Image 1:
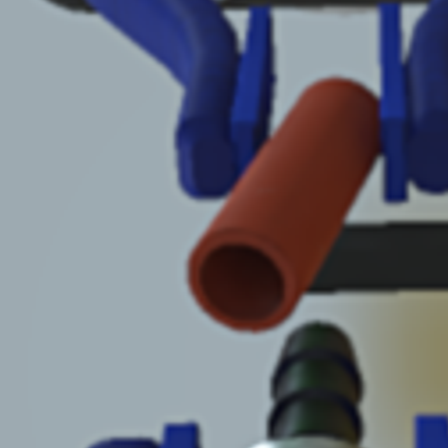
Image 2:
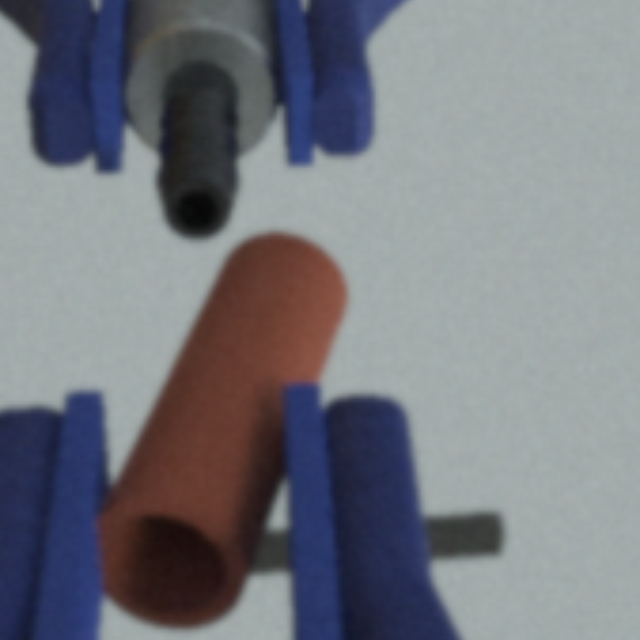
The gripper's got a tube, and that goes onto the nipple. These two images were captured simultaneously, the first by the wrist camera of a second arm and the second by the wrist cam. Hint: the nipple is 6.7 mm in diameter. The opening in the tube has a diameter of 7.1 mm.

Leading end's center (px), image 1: [241, 283]
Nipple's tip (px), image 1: [318, 351]
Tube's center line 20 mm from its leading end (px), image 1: [307, 177]
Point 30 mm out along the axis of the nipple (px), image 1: [325, 178]
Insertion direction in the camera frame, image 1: [0.02, 0.52, -0.86]
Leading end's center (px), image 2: [283, 288]
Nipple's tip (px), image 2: [197, 210]
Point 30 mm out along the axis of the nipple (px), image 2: [190, 430]
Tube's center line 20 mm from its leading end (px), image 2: [216, 445]
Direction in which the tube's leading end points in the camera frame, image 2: [0.18, -0.50, 0.85]
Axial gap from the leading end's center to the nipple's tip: 11.7 mm
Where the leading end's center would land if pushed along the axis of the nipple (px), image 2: [280, 212]
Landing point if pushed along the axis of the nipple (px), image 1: [232, 358]

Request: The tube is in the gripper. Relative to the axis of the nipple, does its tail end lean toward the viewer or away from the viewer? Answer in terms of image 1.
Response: Toward

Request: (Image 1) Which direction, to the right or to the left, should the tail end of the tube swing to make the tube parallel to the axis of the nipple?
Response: Left

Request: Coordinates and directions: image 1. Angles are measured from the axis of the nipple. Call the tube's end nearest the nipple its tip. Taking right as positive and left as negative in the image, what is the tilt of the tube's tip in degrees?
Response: -13°

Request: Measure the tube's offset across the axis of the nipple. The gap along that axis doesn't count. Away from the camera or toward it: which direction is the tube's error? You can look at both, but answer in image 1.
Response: Away from the camera.

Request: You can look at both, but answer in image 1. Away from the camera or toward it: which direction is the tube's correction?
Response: Toward the camera.

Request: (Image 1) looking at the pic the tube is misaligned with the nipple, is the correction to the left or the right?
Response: to the right

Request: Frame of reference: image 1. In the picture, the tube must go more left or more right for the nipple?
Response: More right
